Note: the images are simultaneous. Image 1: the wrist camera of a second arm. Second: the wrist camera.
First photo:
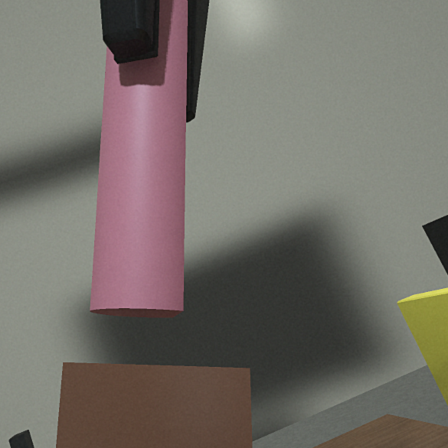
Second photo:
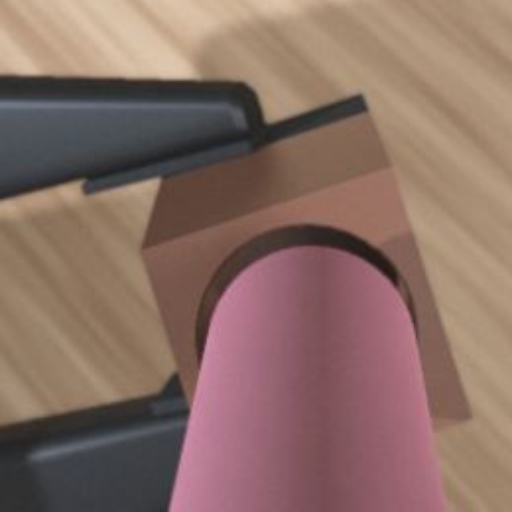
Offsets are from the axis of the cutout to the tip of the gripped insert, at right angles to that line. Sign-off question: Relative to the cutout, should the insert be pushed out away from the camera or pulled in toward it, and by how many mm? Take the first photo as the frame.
In toward the camera, 0.8 mm
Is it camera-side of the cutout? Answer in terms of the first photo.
No.
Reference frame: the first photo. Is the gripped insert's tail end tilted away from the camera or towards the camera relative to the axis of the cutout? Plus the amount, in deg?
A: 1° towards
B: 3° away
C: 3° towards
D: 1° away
C
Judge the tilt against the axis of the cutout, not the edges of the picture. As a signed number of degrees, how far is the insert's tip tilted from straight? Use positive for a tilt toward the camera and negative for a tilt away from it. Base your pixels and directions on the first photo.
-3°
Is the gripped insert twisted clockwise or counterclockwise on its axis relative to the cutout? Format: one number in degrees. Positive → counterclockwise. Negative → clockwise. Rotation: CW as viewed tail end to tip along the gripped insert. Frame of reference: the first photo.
4
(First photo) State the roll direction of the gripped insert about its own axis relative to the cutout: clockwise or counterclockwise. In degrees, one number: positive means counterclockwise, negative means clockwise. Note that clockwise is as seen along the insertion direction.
4
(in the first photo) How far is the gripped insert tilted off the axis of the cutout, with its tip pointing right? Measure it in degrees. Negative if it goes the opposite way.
0
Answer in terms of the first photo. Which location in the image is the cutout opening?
(155, 367)
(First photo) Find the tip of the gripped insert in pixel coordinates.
(145, 313)
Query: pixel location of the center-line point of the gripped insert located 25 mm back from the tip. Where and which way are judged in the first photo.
(150, 191)
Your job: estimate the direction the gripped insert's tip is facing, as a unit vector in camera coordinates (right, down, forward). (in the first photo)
[-0.03, 0.96, -0.26]
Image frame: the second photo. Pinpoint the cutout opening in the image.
(307, 335)
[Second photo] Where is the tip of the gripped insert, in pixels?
(311, 351)
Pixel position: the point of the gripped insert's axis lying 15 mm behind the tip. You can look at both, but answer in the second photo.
(310, 419)
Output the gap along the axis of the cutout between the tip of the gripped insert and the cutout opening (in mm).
10.1
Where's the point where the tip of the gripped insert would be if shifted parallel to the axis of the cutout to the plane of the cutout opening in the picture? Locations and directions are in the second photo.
(307, 314)
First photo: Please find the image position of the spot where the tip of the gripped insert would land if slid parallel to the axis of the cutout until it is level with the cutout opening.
(144, 367)
